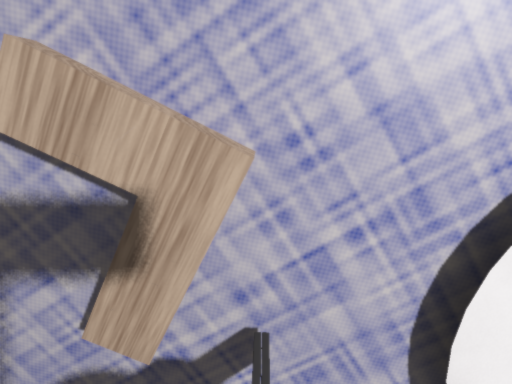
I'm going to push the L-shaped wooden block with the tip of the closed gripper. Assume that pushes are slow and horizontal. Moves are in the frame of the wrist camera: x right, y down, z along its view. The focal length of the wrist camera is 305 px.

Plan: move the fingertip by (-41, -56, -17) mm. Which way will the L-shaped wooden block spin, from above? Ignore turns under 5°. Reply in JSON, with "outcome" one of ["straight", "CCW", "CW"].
{"outcome": "straight"}
